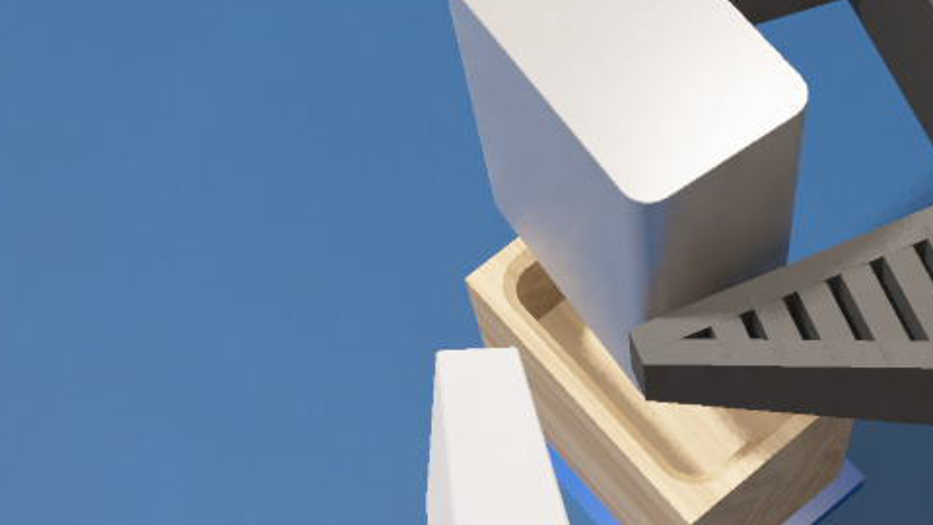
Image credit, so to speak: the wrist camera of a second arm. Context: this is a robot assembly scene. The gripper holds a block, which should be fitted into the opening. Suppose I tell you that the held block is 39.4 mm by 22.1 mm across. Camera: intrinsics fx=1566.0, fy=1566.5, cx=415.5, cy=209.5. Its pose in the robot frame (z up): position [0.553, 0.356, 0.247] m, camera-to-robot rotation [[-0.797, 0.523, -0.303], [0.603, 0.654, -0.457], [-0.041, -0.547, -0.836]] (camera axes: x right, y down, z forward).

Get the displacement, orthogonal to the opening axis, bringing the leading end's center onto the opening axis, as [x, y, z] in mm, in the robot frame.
[-1.0, 3.2, 0.1]

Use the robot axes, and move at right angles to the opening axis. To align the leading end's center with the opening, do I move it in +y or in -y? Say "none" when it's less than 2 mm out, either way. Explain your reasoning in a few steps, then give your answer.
Move right ≈ 2.8 mm, along [-0.77, 0.62, 0.11]
Move away from the camera ≈ -1.9 mm, along [-0.62, -0.78, 0.09]
y: 2.8 × 0.62 + -1.9 × -0.78 = 3.2 mm
So: +y

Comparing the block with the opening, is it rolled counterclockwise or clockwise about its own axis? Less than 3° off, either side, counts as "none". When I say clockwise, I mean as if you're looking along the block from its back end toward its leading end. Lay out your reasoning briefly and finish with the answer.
Across its leading end, its midline runs from (565, 297) to (699, 210)
Matched to the opening, that would run from (570, 303) to (694, 204)
So it's rolled about 6° clockwise
So: Clockwise

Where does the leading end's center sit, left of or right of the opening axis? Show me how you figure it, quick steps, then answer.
Leading end at (633, 253), opening at (657, 326)
Gap along the axis ≈ 20.5 mm
Pushed straight in, it lands at (637, 315)
Its miss has a component of 19.2 px left
Scale that way ≈ 6.91 px/mm
Offset = 19.2 / 6.91 = 2.8 mm
So: Left

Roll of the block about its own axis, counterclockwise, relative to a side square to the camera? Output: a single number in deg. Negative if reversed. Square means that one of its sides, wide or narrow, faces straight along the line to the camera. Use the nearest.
32

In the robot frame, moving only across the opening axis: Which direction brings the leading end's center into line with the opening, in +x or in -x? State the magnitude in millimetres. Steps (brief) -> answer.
Move right ≈ 2.8 mm, along [-0.77, 0.62, 0.11]
Move away from the camera ≈ -1.9 mm, along [-0.62, -0.78, 0.09]
x: 2.8 × -0.77 + -1.9 × -0.62 = -1.0 mm
So: 1.0 mm -x

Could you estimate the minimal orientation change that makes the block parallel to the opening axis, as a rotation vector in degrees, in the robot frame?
[0, 0, 0]

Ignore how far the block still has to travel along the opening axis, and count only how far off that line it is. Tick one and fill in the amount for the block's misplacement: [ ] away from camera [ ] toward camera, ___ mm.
Away from camera, 1.9 mm

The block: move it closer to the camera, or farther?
Closer

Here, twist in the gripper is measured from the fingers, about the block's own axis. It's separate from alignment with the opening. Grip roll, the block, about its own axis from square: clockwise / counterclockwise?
Counterclockwise
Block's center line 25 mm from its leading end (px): (626, 162)
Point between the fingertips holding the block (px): (567, 204)
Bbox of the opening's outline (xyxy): [502, 184, 822, 484]
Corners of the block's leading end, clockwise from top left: (485, 193), (615, 112), (791, 317), (652, 410)
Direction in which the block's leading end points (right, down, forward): [0.15, 0.47, 0.87]
